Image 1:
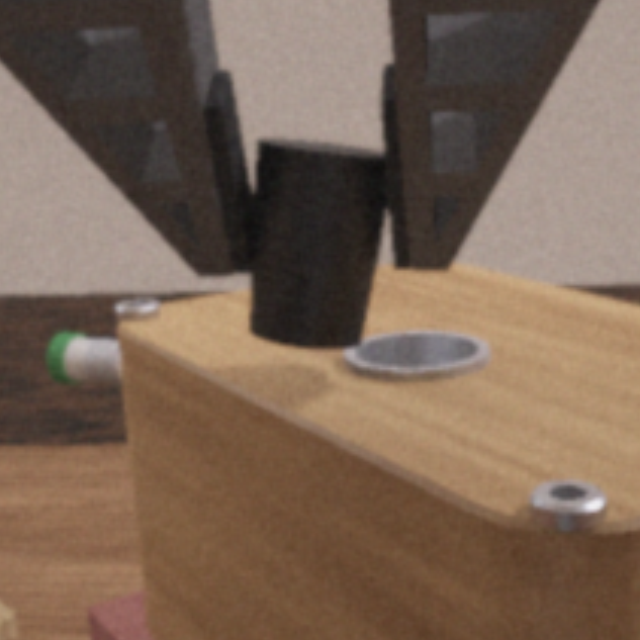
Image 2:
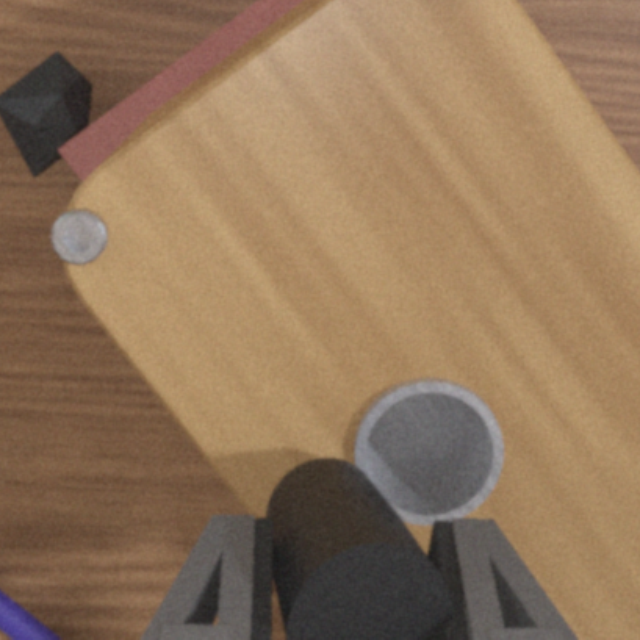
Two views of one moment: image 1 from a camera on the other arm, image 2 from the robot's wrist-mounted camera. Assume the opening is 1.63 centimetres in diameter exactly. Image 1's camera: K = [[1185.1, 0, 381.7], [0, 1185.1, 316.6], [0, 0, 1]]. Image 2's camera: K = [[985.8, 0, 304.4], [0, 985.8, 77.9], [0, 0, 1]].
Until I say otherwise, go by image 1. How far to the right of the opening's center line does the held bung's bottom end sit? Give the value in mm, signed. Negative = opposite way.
-14.1
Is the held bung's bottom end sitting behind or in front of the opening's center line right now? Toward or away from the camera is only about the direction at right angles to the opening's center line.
In front
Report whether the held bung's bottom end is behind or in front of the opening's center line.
In front
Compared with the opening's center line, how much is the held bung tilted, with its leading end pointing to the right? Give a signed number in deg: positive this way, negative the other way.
-9
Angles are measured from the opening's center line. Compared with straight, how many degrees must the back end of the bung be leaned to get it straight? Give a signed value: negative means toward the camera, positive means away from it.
-2°
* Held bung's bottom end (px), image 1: (305, 335)
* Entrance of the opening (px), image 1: (416, 349)
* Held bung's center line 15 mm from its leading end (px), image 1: (319, 217)
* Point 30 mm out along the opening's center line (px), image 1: (408, 117)
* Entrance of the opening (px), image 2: (429, 454)
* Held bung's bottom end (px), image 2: (322, 514)
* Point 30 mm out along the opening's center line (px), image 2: (477, 602)
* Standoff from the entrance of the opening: 3.8 mm
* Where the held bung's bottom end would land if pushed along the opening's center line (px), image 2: (321, 498)
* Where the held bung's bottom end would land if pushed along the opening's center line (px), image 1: (307, 365)
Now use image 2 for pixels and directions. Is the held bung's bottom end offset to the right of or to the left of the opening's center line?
Left
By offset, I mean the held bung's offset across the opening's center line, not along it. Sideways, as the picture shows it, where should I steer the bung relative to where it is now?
Further right
